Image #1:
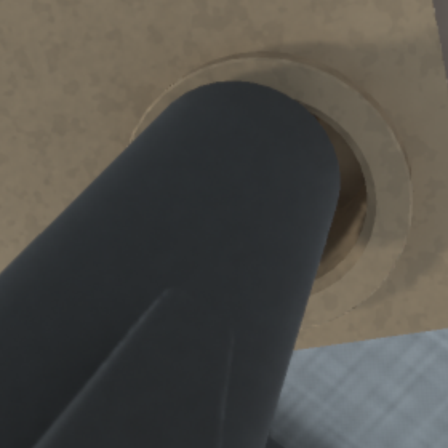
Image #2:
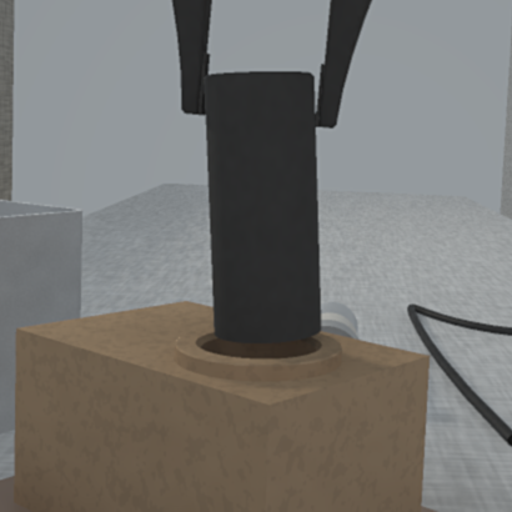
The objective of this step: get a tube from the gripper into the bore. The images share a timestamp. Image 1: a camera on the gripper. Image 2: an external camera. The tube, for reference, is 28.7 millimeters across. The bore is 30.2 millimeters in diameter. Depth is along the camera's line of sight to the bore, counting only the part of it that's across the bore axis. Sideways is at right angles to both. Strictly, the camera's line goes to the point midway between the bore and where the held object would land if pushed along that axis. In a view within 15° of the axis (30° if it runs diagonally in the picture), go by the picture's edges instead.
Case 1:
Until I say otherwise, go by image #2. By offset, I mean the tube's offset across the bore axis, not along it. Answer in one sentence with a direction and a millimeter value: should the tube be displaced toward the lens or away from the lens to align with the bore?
It should be displaced 5 mm toward the lens.
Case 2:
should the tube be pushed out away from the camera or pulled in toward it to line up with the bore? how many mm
pulled in toward the camera, 5 mm
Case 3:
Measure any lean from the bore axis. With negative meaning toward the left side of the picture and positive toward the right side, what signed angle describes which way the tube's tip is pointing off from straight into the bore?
+4.1°
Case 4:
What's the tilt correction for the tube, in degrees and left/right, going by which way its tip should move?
4.1° left
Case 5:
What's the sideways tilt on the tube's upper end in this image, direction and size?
Left, 4.1°
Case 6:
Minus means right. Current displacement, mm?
-2 mm
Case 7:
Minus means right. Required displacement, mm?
2 mm
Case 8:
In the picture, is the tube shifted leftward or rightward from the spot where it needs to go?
It's shifted rightward.
